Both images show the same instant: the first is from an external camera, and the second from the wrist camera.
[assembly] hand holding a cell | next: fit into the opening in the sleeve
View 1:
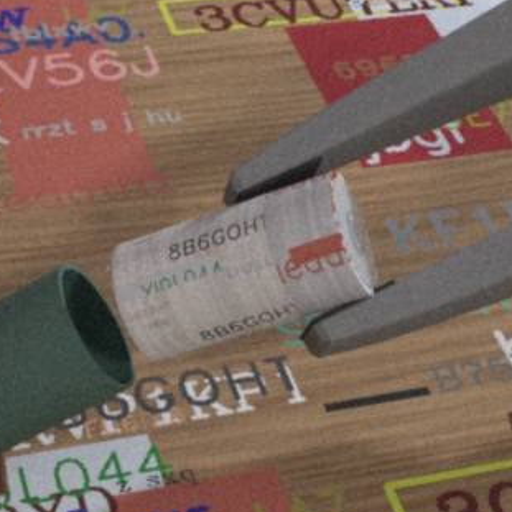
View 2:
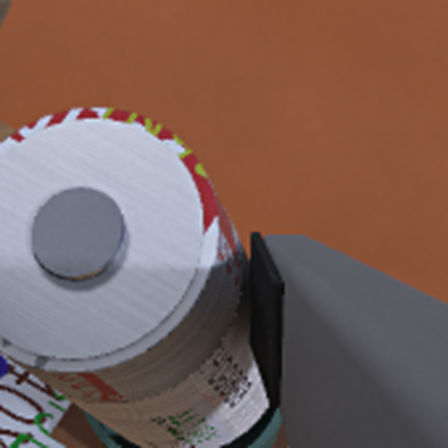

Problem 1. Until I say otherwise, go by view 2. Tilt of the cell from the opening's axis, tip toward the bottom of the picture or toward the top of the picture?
Down
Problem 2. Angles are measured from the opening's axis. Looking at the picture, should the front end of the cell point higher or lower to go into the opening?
higher
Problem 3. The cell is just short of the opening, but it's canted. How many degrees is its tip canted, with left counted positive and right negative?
-10°
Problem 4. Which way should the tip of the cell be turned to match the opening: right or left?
Left
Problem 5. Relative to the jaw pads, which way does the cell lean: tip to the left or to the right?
Right
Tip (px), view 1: (139, 303)
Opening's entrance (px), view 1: (97, 326)
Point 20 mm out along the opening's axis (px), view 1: (161, 292)
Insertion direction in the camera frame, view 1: [-0.86, 0.44, 0.25]
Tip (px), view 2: (182, 352)
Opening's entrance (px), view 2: (183, 367)
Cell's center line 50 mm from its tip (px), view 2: (103, 262)
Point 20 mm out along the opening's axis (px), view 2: (180, 345)
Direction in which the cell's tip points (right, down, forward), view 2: [0.25, 0.33, 0.91]
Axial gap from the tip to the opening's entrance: 13.3 mm
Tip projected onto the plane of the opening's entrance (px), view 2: (185, 367)
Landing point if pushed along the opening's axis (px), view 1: (97, 325)
